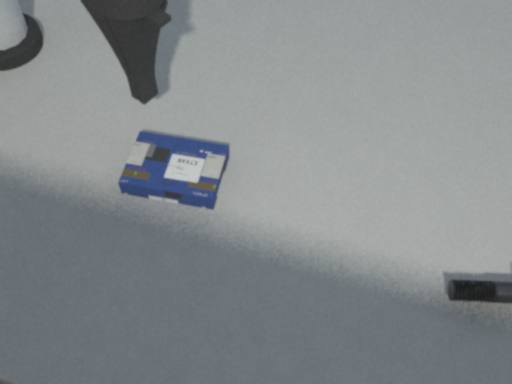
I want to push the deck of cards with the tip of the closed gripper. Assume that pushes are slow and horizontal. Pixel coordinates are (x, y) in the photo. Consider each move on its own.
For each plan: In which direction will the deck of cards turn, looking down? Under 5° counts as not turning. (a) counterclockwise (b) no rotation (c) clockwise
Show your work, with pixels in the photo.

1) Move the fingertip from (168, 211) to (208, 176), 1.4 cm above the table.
Center of mass: (175, 169)
Looking along the push, its line passes 3.5 cm right of the center of mass.
Pushing on the right turns it counterclockwise.
Answer: a

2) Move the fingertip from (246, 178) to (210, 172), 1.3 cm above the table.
Center of mass: (175, 169)
The line of the push goes through the center of mass.
That leaves almost no lever to turn it.
Answer: b

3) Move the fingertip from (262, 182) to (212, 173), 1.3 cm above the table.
Center of mass: (175, 169)
The line of the push goes through the center of mass.
That leaves almost no lever to turn it.
Answer: b

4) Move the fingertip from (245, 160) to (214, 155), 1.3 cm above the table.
Center of mass: (175, 169)
Looking along the push, its line passes 2.4 cm right of the center of mass.
Pushing on the right turns it counterclockwise.
Answer: a

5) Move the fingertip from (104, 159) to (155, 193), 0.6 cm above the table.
Center of mass: (175, 169)
Looking along the push, its line passes 3.3 cm right of the center of mass.
Pushing on the right turns it counterclockwise.
Answer: a

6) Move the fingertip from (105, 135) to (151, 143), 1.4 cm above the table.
Center of mass: (175, 169)
Looking along the push, its line passes 2.5 cm left of the center of mass.
Pushing on the left turns it clockwise.
Answer: c
